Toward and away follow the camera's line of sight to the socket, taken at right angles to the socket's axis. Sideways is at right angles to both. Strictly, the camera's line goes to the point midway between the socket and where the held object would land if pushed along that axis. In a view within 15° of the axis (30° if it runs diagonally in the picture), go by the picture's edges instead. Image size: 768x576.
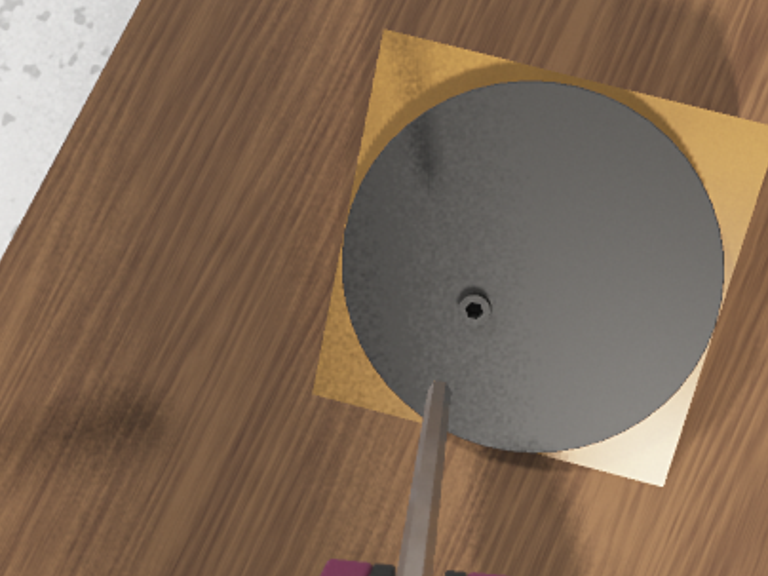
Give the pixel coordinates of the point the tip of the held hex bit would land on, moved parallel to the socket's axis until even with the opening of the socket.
[474, 311]
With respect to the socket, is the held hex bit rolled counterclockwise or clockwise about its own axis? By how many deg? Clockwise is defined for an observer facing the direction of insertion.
11.0° counterclockwise
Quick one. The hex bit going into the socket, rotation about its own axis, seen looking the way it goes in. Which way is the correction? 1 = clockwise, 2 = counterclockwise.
1
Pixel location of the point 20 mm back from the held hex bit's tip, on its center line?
[432, 446]
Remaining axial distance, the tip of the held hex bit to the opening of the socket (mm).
48.5 mm
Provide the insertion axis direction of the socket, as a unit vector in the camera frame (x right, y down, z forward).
[0.09, -0.22, 0.97]
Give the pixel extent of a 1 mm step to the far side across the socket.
4.0
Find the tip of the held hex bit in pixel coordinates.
[439, 390]
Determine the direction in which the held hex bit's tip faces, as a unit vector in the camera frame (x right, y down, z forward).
[-0.03, -0.26, 0.97]
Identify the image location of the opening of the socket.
[474, 310]
